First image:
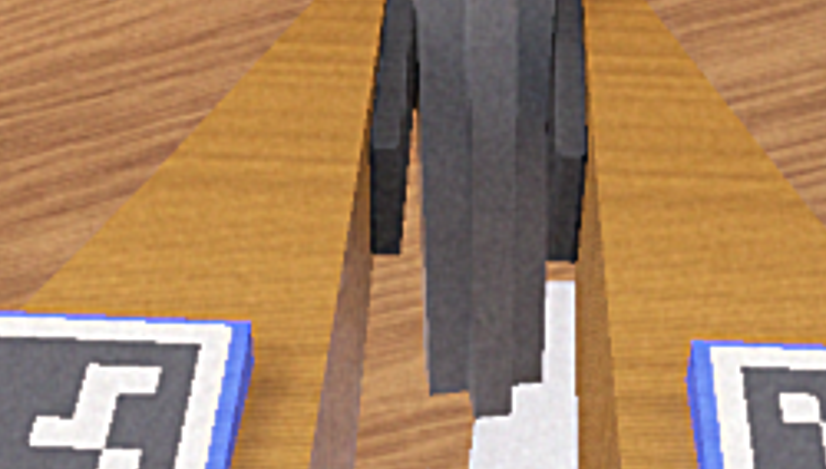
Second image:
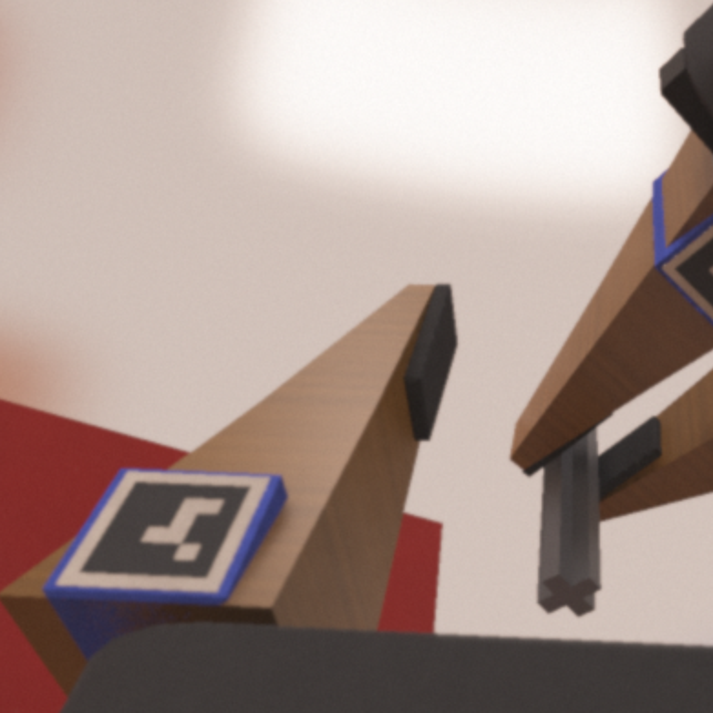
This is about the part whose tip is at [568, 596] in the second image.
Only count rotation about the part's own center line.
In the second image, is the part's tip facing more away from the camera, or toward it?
Toward
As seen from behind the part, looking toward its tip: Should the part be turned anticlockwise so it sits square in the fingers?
No
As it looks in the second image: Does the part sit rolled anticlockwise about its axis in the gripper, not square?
No
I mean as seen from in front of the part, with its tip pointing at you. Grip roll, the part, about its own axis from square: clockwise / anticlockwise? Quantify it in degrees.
11° clockwise
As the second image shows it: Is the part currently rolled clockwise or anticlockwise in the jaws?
Clockwise
